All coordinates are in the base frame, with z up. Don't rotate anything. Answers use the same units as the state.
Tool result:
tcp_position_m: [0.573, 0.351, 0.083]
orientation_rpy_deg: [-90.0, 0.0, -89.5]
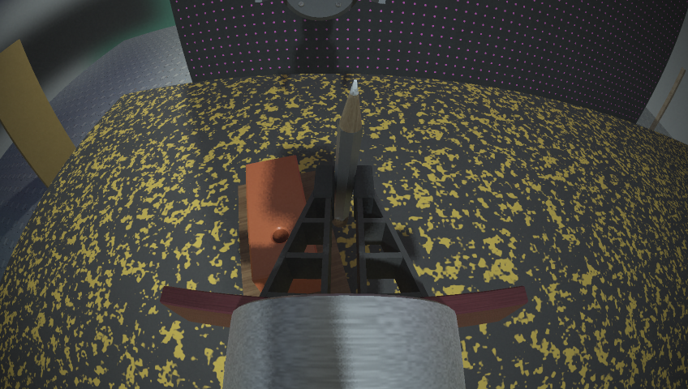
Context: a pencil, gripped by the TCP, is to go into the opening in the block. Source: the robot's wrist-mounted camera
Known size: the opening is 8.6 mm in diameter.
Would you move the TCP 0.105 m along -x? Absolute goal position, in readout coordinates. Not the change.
[0.468, 0.351, 0.083]
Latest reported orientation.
[-90.0, 0.0, -89.5]
